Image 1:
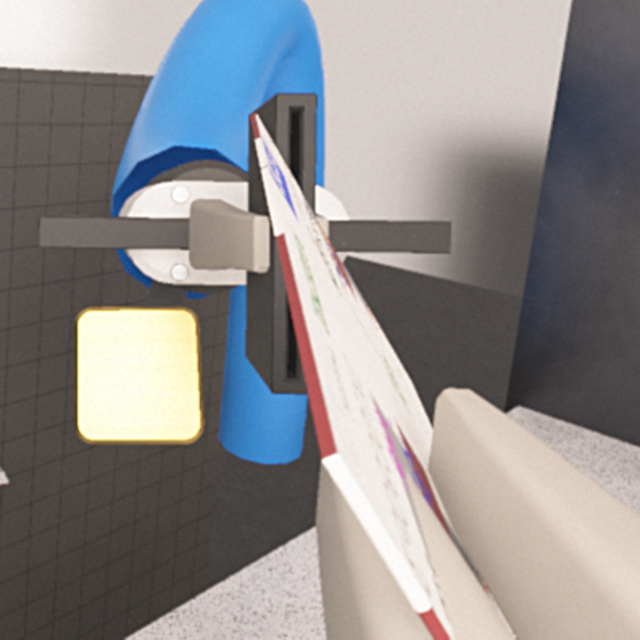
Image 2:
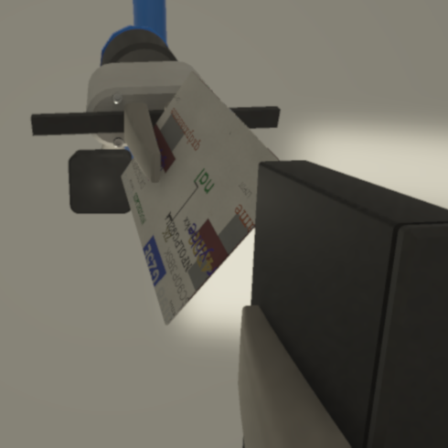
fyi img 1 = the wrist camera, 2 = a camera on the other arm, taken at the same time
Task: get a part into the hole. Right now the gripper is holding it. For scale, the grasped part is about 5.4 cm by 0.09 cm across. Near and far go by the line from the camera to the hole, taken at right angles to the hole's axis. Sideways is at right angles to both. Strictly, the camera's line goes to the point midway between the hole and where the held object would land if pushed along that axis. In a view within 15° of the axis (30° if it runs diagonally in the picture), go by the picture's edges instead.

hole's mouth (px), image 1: (294, 243)
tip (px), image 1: (333, 253)
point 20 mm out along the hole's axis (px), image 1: (317, 250)
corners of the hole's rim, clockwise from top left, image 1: (291, 111), (301, 111), (297, 376), (287, 376)
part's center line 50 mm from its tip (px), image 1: (405, 439)
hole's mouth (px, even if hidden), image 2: (271, 321)
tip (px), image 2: (225, 259)
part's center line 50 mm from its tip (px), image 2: (176, 167)
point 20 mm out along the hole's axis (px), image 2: (238, 276)
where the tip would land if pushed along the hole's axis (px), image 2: (271, 321)
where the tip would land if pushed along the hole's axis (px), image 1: (294, 243)

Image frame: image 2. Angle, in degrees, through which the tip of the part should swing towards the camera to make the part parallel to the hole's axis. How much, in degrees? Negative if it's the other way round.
18.4

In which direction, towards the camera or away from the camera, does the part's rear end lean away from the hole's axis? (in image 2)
towards

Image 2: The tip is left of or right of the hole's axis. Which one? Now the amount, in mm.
0 mm

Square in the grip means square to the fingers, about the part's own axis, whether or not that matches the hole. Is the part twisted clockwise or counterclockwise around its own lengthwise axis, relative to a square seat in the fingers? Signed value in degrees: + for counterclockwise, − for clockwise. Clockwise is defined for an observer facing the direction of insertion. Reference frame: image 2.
32.3

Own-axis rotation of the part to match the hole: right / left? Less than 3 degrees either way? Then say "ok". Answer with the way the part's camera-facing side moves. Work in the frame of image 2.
left
